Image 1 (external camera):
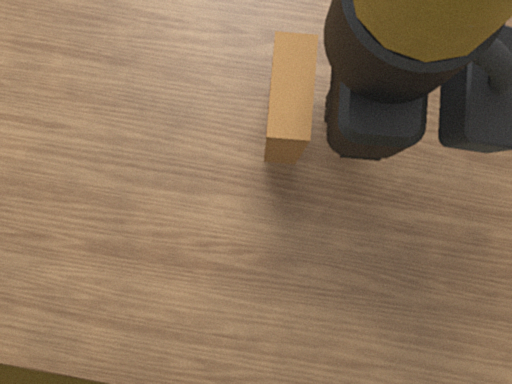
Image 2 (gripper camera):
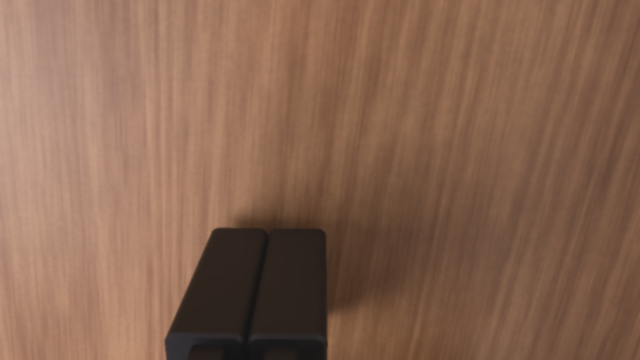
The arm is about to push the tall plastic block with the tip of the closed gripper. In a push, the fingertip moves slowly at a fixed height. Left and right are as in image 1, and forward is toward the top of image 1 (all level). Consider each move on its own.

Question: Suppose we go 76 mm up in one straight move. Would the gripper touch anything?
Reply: No.

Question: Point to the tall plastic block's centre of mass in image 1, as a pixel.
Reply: (286, 108)

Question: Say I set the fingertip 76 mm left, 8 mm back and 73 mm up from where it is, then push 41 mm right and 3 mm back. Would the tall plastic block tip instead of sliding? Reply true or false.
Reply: true

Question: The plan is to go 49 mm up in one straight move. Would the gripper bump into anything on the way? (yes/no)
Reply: no
